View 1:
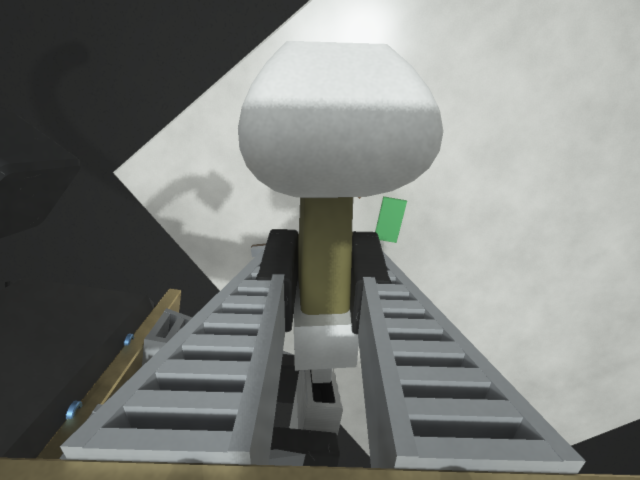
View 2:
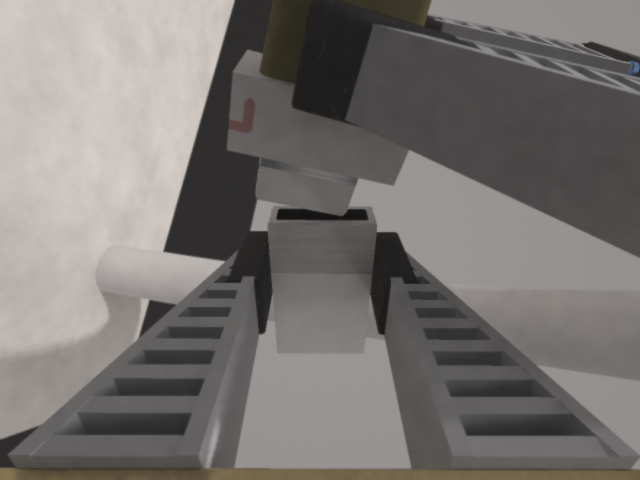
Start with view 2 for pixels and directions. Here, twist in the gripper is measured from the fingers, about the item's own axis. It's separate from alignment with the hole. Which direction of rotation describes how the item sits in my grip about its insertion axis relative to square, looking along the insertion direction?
Counterclockwise
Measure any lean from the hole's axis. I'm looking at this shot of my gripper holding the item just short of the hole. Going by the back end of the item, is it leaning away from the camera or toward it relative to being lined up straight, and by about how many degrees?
Toward the camera, 9°
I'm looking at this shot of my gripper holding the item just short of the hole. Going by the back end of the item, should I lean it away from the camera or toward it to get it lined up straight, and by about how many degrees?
Away from the camera, 9°
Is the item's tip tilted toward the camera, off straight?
No.
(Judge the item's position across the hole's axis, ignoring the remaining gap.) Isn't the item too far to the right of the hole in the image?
No
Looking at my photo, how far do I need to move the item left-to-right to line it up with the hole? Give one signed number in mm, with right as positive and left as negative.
+6 mm
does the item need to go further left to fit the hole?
no
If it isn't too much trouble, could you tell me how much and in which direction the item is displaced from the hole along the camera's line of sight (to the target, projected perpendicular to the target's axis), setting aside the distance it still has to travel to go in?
1 mm toward the camera
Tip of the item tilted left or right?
Left
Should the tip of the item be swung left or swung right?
It should be swung right.
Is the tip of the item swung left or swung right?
It's swung left.
